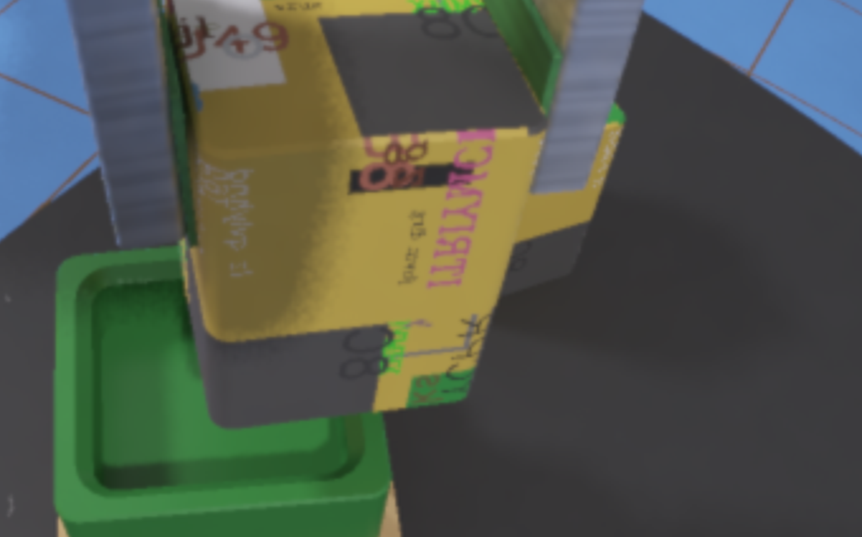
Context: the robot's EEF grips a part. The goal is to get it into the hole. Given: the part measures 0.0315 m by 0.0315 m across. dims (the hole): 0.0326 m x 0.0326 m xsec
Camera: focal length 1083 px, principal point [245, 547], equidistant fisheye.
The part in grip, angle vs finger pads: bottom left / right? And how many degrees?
Left, 3°
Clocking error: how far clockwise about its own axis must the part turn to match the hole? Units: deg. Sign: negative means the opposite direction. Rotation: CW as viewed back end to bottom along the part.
+5
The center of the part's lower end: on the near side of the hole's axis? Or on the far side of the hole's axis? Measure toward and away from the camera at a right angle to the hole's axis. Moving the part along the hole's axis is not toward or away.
Far side
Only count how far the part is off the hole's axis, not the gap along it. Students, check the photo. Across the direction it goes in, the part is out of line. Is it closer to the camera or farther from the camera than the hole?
Farther
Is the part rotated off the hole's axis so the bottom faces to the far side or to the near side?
Near side
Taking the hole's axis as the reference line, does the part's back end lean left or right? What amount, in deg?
Right, 2°
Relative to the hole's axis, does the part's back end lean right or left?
Right
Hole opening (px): [213, 364]
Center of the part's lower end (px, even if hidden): [319, 313]
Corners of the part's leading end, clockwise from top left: [180, 239], [406, 215], [469, 398], [215, 430]
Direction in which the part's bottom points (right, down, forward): [-0.01, 0.46, 0.89]
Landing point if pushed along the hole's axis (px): [316, 357]
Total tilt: 4°
